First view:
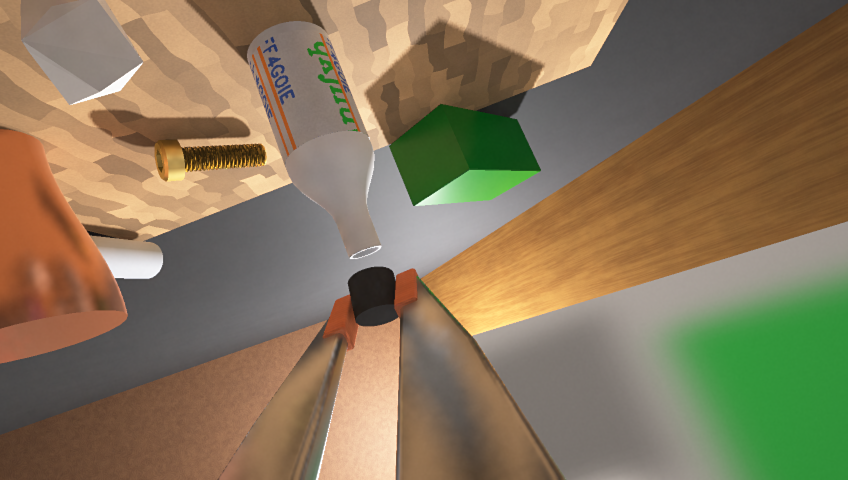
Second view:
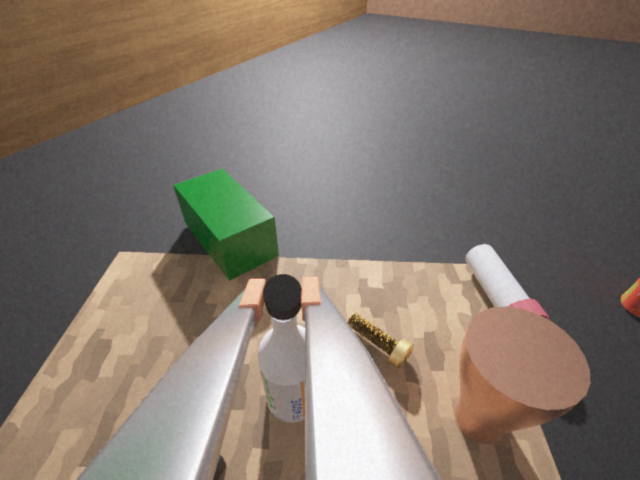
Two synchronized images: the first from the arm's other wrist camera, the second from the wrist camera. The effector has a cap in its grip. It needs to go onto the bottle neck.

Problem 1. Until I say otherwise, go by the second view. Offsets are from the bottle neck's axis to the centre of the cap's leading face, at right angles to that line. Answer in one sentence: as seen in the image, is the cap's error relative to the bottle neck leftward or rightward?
Its error is rightward.

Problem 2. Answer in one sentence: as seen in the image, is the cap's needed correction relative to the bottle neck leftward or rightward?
Its needed correction is leftward.

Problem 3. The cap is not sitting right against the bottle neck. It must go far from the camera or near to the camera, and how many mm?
Far from the camera, by 2.8 mm.

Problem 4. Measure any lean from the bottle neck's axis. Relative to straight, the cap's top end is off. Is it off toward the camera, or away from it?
toward
